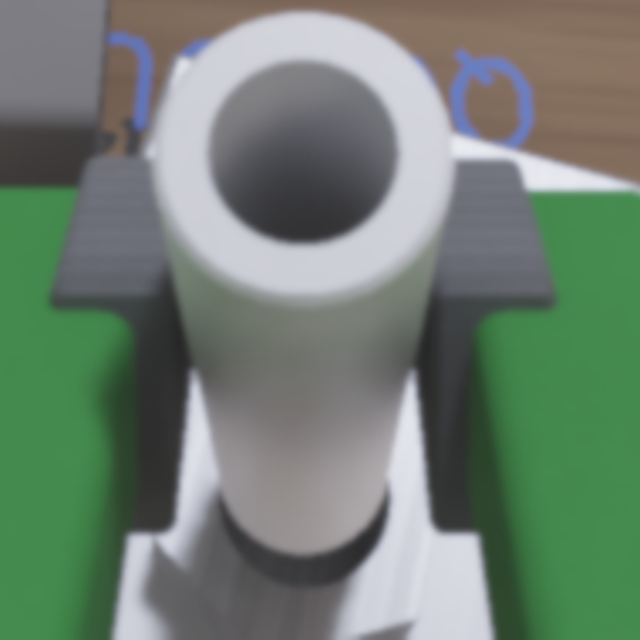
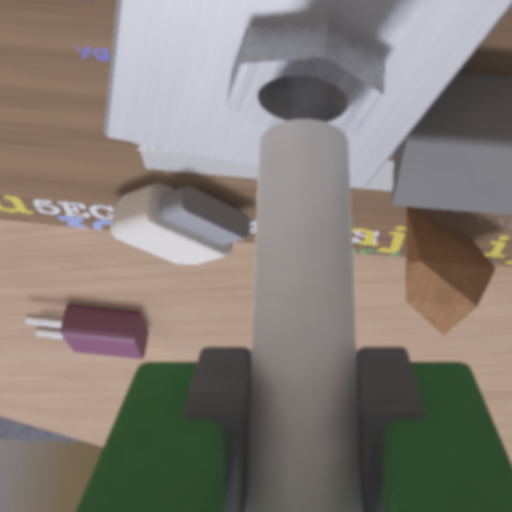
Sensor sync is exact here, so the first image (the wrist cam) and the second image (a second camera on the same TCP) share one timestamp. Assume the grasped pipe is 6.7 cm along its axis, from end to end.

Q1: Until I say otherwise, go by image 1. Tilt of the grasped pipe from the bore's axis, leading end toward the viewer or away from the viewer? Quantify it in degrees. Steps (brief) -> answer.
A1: Leading end at (303, 458)
50 mm back along its center line: (303, 264)
If it were straight, that would be at (386, 183)
The difference has a component of 101.5 px toward the viewer
At about 18.22 px/mm, that's 101.5 / 18.22 = 5.6 mm
Its back end leans asin(5.6 / 50) = 6° that way, so its leading end points away from the viewer
Answer: away, 6°
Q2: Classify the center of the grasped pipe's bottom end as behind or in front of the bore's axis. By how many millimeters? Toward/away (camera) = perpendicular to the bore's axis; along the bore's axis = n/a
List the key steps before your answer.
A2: Image 1: leading end at (303, 458), bore at (305, 493)
Image 2: leading end at (304, 145), bore at (302, 101)
Let g be the gap along the axis, d the offset away from image 1's camera, and s the offset to the right in image 1
s ≈ -1.0 mm
In image 1 it looks 2.2 mm out along the axis: 0.27 g + 0.96 d + 0.01 s = 2.2
In image 2 it looks 6.3 mm out along the axis: 0.85 g + 0.5 d - 0.13 s = 6.3
Solving: g = 7.1 mm, d = 0.3 mm
Answer: behind, 0.3 mm
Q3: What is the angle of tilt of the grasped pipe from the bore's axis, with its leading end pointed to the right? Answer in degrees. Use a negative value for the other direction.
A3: +3
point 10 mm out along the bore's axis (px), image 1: (317, 456)
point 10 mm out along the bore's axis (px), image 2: (296, 160)
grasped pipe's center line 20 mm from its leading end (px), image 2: (304, 271)
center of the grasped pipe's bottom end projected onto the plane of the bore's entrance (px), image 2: (308, 103)
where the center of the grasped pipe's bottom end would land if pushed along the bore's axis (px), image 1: (295, 485)
